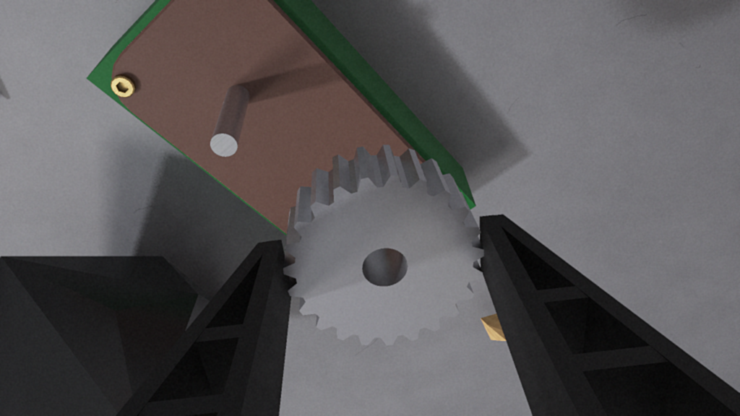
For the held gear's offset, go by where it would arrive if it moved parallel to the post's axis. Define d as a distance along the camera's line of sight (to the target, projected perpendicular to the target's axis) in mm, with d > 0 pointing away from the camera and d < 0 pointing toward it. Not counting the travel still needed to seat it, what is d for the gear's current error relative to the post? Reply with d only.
-6

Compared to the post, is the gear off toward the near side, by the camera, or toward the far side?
Toward the near side, 6 mm.

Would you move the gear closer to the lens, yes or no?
No

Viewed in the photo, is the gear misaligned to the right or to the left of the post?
Right

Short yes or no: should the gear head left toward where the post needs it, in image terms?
Yes

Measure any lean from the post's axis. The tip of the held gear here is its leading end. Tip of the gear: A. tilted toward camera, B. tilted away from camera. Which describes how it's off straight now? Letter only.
B

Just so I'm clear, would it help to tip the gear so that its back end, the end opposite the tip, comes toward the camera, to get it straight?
No
